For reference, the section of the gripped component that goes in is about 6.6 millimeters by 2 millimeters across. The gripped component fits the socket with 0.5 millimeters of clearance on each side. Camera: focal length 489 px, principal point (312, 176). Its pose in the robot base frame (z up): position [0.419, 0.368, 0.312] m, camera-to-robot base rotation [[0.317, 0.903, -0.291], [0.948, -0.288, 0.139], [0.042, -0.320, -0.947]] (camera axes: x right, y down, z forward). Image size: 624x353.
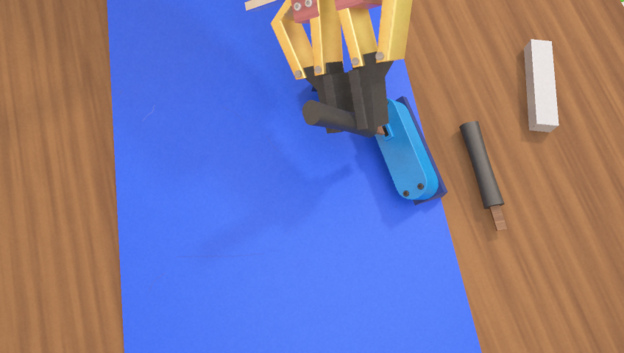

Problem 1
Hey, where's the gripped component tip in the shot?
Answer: (381, 130)
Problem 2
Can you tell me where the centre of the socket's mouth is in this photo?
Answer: (385, 131)
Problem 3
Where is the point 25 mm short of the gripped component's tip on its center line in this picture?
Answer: (361, 125)
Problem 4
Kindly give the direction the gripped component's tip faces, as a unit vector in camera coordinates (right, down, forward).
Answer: [0.60, 0.05, 0.80]
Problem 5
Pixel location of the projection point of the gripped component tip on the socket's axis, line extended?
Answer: (382, 130)
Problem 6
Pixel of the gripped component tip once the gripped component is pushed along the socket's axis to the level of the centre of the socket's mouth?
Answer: (385, 131)
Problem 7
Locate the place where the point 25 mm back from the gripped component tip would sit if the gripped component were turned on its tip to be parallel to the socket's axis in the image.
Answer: (361, 125)
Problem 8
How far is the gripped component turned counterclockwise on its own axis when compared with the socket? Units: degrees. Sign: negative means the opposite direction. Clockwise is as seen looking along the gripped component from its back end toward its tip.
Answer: 0
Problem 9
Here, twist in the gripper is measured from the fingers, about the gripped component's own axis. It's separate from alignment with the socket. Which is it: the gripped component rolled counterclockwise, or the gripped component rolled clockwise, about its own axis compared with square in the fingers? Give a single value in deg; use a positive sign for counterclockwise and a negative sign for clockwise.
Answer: 23
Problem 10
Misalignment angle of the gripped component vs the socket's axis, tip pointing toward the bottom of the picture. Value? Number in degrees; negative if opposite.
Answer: 0
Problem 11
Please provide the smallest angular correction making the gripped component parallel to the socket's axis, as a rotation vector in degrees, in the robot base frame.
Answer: [0, 0, 0]
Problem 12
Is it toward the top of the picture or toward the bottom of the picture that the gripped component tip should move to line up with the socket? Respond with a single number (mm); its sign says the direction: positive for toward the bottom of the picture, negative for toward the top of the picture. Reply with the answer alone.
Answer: 0.0
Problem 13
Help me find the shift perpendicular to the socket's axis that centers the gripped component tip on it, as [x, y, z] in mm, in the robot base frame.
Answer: [0.0, 0.1, 0.0]
